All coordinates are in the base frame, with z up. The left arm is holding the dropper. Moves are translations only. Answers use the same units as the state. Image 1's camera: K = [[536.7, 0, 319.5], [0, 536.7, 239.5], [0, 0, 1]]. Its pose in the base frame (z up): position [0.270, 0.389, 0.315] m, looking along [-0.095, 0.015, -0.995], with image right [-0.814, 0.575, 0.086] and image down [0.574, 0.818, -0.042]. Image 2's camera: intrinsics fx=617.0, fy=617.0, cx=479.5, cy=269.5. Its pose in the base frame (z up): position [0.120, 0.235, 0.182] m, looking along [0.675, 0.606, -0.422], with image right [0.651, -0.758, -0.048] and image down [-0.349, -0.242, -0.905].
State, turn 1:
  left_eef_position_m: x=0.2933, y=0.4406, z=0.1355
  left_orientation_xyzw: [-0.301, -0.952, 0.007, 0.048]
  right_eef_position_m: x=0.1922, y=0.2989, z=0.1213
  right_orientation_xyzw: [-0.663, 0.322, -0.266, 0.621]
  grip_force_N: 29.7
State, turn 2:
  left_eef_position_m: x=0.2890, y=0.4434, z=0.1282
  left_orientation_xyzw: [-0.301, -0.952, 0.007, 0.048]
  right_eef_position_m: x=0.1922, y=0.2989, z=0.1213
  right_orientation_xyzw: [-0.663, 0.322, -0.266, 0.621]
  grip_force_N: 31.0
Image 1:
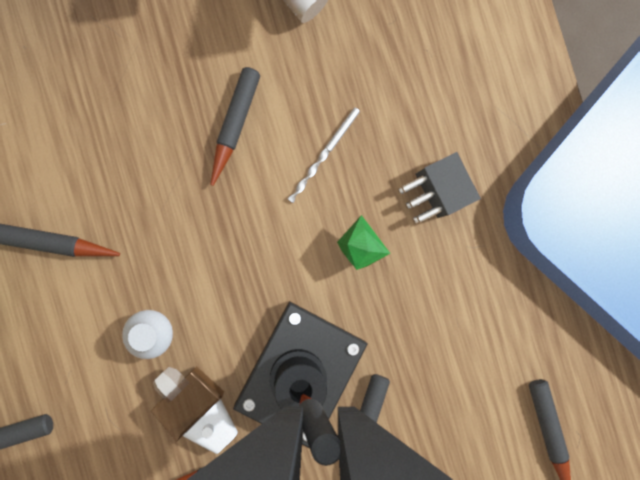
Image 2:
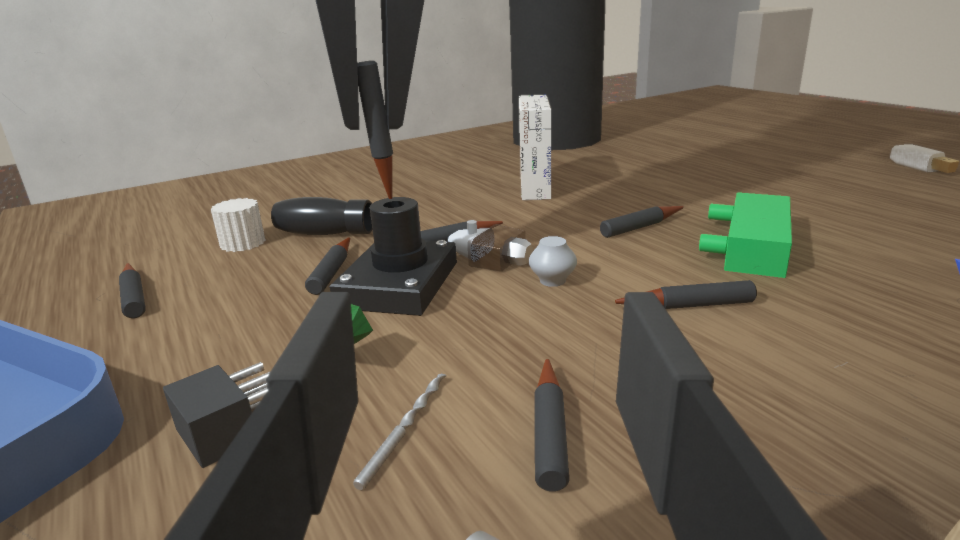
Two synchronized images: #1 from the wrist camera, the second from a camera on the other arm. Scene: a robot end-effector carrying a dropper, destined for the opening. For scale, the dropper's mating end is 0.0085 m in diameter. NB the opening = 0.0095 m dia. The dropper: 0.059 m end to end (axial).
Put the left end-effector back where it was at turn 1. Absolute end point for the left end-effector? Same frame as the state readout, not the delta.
x=0.2933, y=0.4406, z=0.1355
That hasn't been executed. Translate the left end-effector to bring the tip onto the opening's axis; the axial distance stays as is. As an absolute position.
x=0.2888, y=0.4416, z=0.1282
